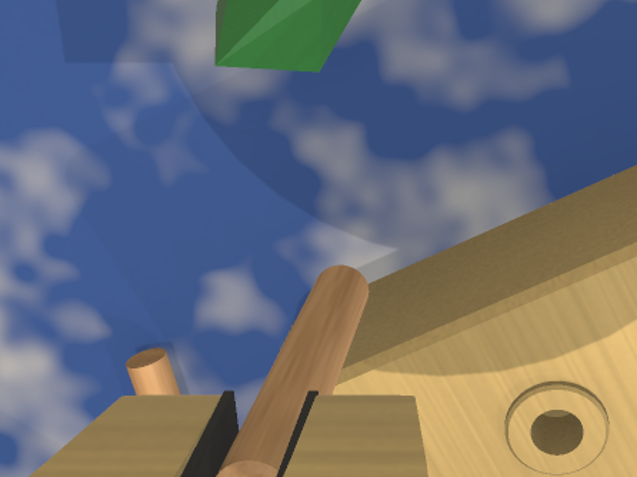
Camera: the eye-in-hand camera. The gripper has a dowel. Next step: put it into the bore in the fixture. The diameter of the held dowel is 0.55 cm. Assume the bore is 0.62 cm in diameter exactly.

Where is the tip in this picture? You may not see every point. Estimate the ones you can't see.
(341, 290)
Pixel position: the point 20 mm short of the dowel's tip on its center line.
(300, 385)
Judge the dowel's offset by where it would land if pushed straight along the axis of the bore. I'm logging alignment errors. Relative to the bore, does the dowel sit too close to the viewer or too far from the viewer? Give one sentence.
It sits too close to the viewer.
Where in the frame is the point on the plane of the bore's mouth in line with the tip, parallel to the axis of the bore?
(355, 256)
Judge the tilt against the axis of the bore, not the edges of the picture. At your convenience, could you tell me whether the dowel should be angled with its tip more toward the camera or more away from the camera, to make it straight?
Toward
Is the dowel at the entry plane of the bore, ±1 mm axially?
No
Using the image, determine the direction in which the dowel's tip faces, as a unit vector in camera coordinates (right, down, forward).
[-0.01, -0.29, 0.96]
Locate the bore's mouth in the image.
(557, 432)
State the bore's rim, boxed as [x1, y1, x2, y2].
[530, 409, 583, 455]
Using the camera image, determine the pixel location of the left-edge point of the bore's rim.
(530, 429)
